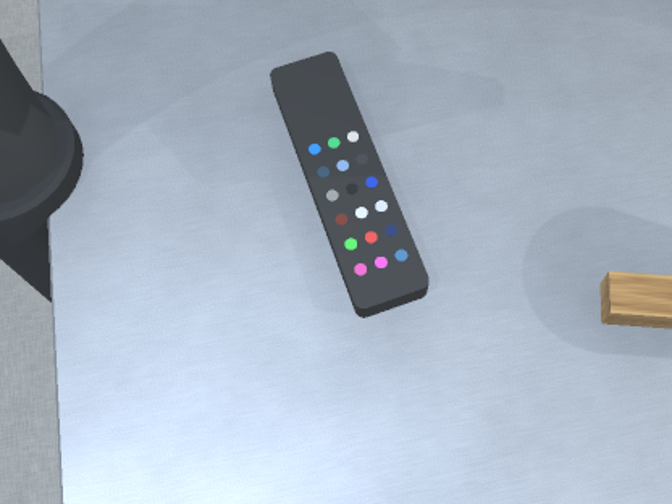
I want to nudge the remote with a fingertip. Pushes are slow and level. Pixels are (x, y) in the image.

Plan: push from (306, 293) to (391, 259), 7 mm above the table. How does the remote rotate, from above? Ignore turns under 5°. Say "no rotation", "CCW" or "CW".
CCW
